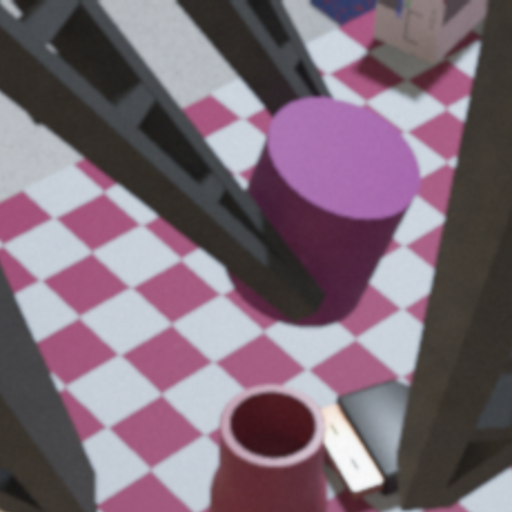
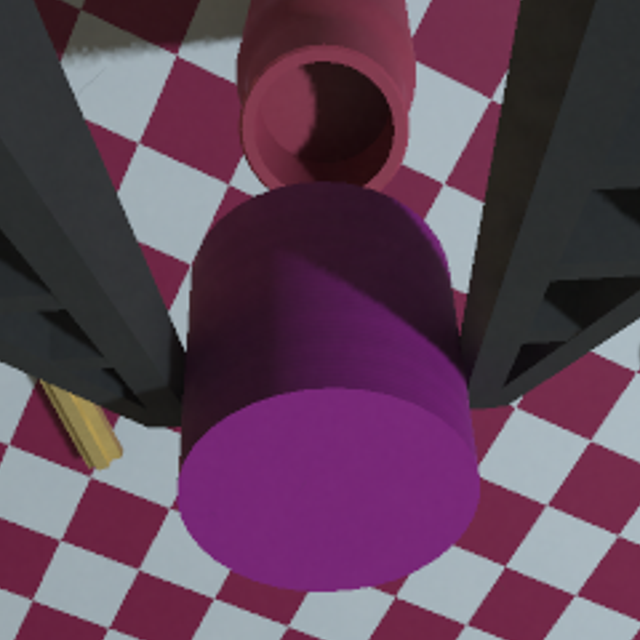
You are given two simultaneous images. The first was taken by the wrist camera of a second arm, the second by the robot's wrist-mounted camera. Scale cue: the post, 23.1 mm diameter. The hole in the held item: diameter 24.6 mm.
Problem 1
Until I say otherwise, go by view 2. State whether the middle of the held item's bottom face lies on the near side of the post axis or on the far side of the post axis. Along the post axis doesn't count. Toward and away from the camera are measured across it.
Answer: Far side
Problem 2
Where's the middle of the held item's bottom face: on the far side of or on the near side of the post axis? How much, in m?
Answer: Far side, 0.0020 m
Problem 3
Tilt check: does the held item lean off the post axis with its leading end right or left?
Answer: Left
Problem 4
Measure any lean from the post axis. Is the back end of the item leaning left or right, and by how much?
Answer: Right, 3°
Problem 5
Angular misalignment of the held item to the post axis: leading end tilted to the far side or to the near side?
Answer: Near side
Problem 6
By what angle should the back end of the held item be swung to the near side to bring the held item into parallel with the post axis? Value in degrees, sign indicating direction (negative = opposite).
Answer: 15
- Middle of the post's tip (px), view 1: (273, 424)
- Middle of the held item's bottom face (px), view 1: (292, 270)
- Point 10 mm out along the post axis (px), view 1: (275, 393)
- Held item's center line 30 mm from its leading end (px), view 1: (345, 157)
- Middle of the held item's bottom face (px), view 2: (320, 287)
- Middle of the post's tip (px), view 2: (324, 131)
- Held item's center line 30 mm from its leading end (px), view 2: (329, 496)
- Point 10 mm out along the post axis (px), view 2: (323, 156)
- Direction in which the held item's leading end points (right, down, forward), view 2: [-0.05, -0.71, 0.70]
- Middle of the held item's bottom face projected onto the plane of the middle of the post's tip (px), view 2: (325, 145)
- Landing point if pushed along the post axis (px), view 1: (281, 427)
